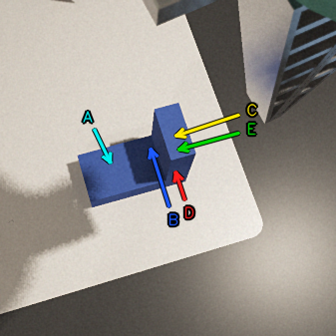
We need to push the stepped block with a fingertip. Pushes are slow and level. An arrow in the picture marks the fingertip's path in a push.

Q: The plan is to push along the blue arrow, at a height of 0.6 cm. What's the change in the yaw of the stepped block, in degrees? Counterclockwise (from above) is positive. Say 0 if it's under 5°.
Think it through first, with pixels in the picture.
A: The push goes from (169, 206) to (150, 149).
In the picture, it goes mostly up.
The center of mass is at (146, 160). Projected to the push's height, it's at (145, 166).
The push's line passes right of the center of mass.
Pushing up, right of the center of mass, turns it counterclockwise.
Answer: 46
